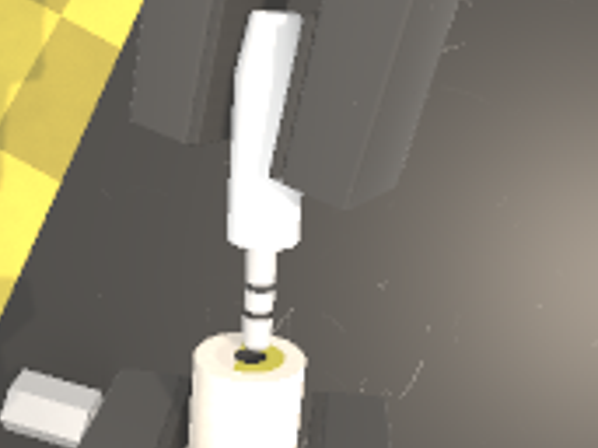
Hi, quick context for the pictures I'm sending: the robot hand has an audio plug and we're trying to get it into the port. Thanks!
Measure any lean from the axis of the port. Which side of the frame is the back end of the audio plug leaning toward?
Left
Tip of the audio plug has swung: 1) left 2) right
2
